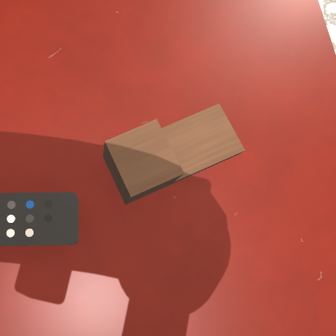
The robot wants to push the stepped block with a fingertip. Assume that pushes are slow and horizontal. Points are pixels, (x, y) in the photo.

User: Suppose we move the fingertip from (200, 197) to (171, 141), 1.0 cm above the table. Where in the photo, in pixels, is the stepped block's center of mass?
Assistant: (157, 157)

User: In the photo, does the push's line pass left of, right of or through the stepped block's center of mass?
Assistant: Right of it

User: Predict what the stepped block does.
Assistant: It slides, and turns counterclockwise by about 45° (seen from above).
